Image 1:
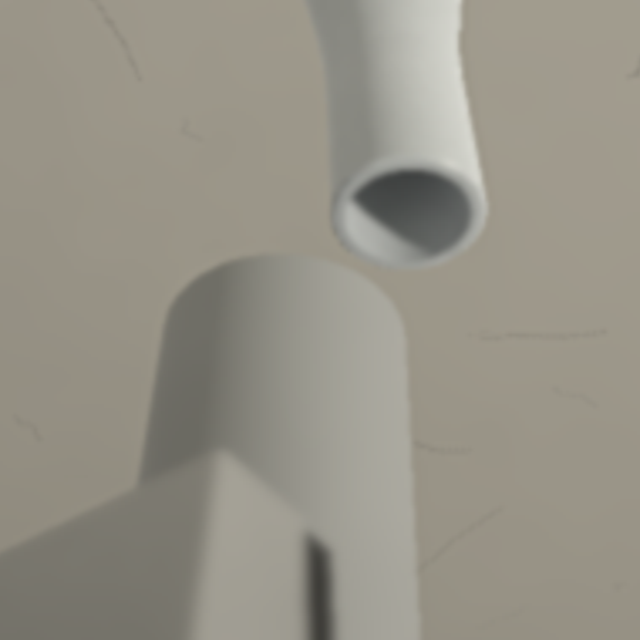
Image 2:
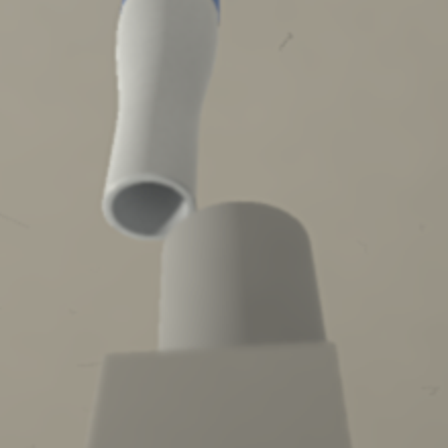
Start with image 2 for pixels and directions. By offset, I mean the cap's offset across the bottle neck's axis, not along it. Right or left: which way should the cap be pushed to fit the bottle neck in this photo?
It should be pushed to the left.
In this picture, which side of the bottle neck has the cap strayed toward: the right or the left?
It has strayed toward the right.
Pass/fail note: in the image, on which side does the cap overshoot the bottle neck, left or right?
Right
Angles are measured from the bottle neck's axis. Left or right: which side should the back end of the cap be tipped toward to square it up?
Left
